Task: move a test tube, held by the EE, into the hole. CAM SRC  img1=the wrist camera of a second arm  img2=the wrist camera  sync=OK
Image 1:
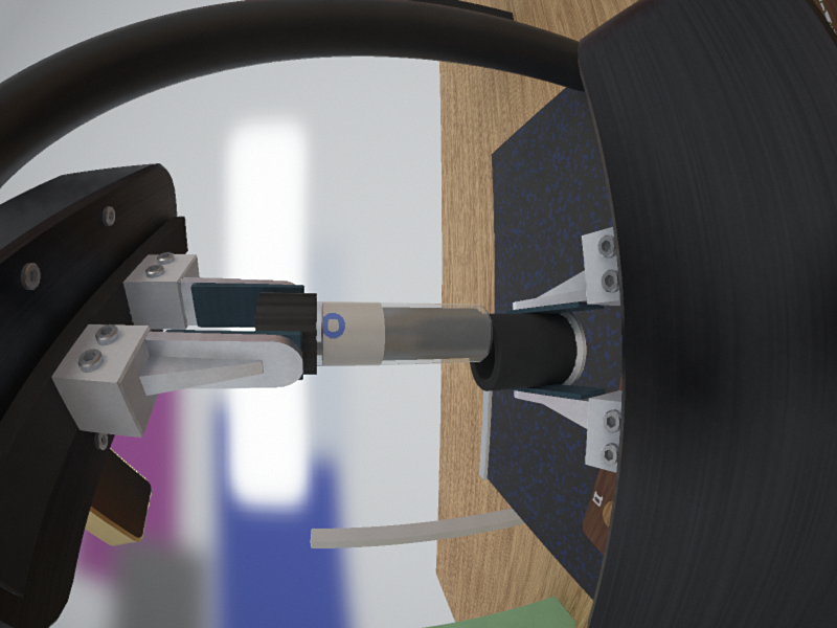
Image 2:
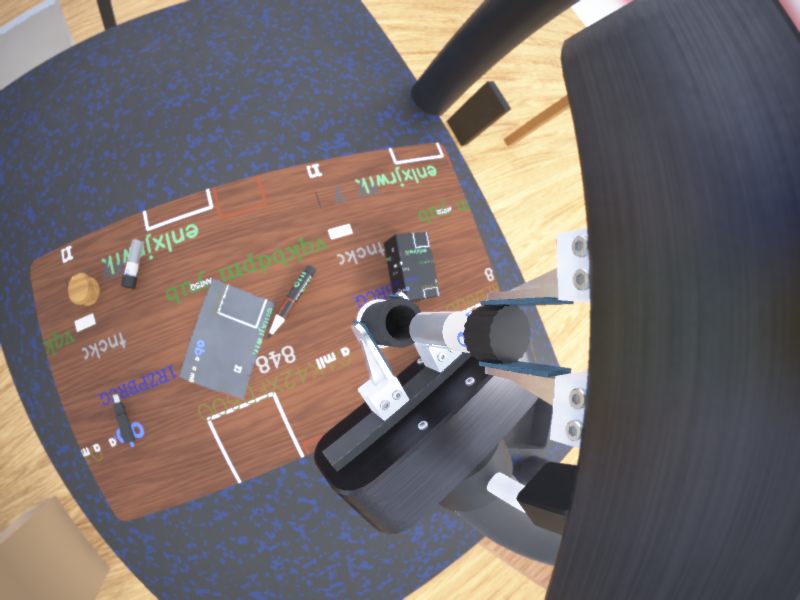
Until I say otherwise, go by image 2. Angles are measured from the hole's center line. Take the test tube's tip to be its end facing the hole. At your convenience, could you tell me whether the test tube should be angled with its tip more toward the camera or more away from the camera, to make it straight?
Away

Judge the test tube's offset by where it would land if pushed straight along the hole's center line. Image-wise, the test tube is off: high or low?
Low

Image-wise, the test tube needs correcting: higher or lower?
Higher

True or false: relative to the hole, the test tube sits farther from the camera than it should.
True

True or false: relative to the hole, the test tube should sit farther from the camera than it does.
False

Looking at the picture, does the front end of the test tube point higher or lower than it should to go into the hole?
higher
